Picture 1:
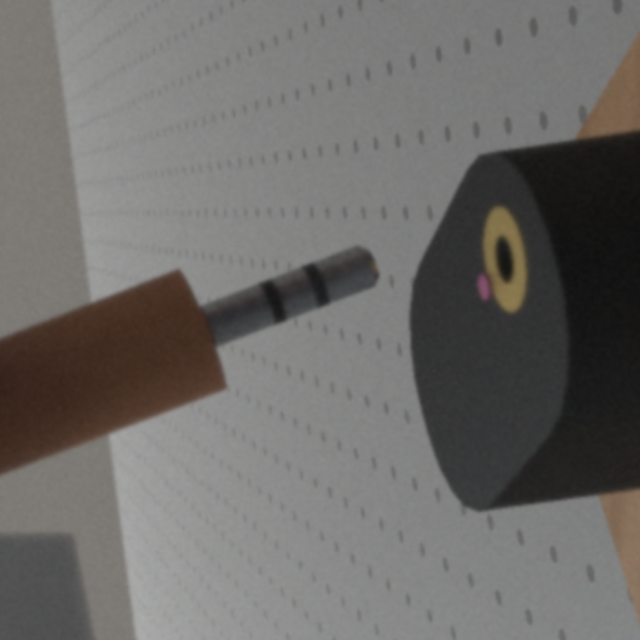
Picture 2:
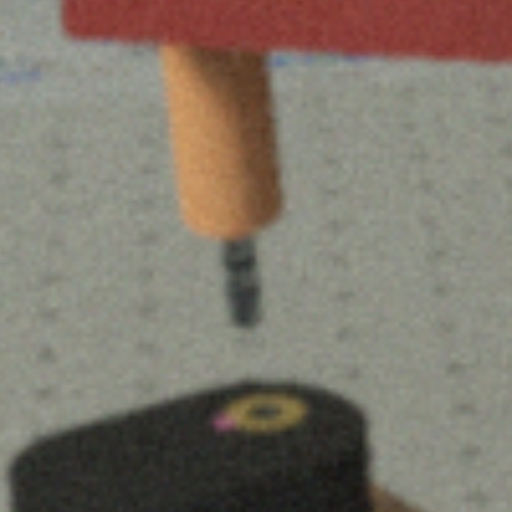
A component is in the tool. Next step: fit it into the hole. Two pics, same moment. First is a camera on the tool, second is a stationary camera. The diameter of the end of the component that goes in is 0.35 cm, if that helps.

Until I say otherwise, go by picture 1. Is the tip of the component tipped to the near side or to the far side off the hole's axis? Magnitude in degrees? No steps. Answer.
4° to the near side
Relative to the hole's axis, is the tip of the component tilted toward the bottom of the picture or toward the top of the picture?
Up
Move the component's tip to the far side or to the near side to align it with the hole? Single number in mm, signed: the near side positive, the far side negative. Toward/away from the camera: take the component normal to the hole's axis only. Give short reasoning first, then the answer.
Picture 1: tip at (372, 263), hole at (505, 259)
Picture 2: tip at (246, 322), hole at (265, 412)
Let g be the gap along the axis, d the offset away from picture 1's camera, and s the offset downward in picture 1
s ≈ -1.2 mm
In picture 1 it looks 9.5 mm out along the axis: 0.94 g + 0.34 d = 9.5
In picture 2 it looks -1.4 mm across the axis (right is positive): -1.0 d + 0.08 s = -1.4
Solving: g = 9.6 mm, d = 1.3 mm
=> +1.3
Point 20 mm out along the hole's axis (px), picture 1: (244, 297)
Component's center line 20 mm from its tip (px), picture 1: (129, 357)
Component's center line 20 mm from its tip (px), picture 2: (227, 158)
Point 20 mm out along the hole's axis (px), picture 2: (254, 229)
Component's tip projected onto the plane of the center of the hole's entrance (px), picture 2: (251, 409)
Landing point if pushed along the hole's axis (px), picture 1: (497, 245)
